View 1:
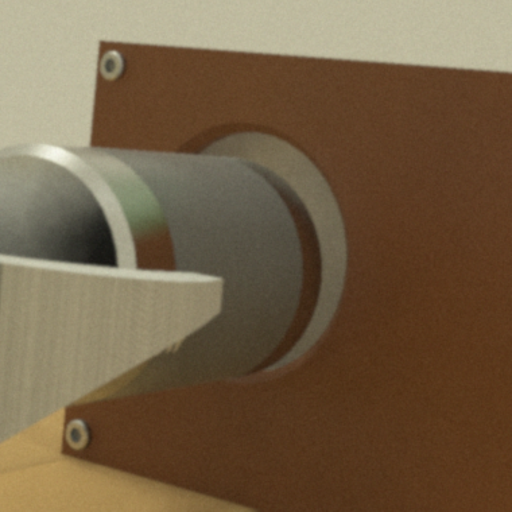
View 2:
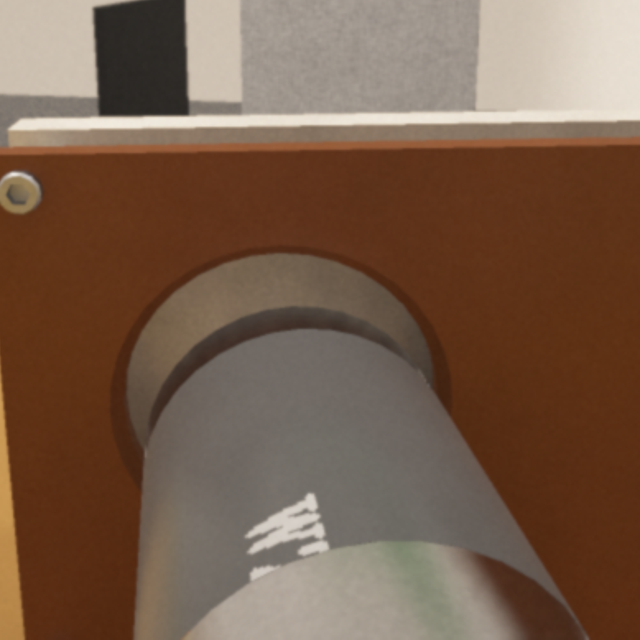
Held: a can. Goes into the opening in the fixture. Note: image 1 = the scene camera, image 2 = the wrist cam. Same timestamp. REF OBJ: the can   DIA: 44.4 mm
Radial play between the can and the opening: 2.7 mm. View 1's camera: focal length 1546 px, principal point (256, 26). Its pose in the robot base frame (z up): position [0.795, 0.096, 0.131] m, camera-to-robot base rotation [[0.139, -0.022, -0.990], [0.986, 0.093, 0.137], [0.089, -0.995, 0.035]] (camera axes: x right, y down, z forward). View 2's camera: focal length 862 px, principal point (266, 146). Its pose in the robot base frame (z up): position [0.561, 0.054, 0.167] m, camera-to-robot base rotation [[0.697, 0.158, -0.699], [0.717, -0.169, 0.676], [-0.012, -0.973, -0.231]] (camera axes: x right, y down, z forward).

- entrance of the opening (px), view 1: (238, 251)
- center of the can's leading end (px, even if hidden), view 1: (230, 266)
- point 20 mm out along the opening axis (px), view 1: (180, 255)
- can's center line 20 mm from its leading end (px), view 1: (178, 268)
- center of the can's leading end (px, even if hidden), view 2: (291, 438)
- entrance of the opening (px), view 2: (281, 407)
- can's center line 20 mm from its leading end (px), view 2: (312, 518)
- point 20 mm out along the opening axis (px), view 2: (287, 485)
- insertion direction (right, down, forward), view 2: [-0.02, -0.23, 0.97]
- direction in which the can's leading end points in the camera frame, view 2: [-0.11, -0.19, 0.98]
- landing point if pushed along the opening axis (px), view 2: (290, 422)
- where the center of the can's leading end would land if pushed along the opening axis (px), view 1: (242, 265)

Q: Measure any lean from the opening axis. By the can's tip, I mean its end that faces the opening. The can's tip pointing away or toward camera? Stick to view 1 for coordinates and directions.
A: away

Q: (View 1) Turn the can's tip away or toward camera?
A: toward

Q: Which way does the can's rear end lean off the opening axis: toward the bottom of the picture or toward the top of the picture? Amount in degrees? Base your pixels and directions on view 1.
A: 1° up

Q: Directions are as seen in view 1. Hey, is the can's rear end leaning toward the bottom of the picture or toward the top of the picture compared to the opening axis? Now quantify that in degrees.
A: 1° up

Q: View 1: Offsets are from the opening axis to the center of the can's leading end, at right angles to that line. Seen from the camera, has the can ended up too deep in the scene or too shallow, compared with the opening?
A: Too shallow

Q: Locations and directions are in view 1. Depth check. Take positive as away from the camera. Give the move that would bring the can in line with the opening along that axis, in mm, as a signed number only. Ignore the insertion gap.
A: +0.8

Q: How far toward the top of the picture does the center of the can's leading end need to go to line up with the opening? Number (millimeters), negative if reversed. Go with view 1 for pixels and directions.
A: 2.9

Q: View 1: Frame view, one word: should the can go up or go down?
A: up

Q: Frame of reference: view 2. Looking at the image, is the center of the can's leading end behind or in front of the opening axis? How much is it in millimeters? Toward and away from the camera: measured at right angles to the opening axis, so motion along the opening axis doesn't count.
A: 2.7 mm behind

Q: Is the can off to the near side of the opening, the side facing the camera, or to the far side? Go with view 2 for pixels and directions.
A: far

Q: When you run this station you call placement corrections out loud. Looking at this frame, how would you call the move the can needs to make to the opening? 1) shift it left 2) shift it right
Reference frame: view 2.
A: 1
